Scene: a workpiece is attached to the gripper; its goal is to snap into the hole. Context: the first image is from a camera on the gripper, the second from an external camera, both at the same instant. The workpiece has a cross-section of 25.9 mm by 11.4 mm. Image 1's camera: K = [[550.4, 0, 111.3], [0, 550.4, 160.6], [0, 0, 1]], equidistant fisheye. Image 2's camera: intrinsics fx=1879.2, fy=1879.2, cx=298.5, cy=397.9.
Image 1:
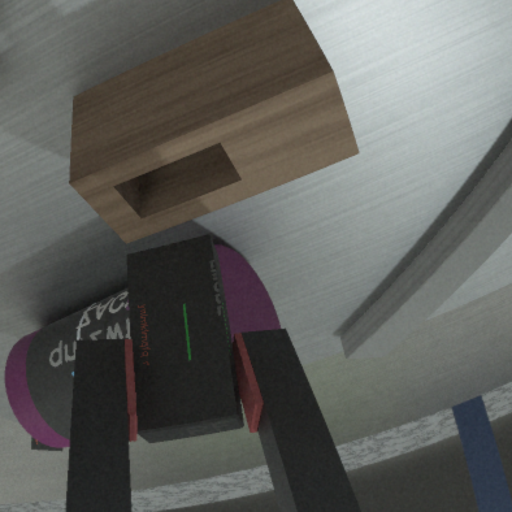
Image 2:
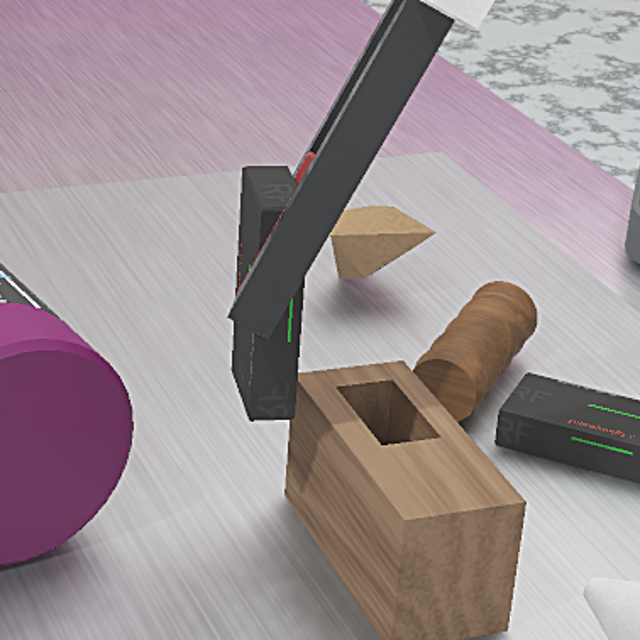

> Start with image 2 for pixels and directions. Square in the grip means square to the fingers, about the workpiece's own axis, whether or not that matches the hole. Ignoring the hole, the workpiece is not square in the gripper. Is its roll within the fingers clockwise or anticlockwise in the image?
Anticlockwise

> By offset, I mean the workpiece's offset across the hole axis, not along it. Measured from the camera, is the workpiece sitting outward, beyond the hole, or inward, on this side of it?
Outward

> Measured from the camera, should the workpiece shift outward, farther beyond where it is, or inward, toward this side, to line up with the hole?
Inward

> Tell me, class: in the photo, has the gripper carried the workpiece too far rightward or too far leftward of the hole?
It has carried it too far leftward.

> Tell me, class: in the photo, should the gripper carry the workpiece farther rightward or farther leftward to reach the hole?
It should carry it farther rightward.

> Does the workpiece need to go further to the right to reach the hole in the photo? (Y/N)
Y

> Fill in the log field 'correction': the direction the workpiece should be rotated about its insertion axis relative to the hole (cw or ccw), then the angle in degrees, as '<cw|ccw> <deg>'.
ccw 9

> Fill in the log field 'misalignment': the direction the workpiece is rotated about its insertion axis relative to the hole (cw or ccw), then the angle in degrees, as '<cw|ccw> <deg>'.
cw 9
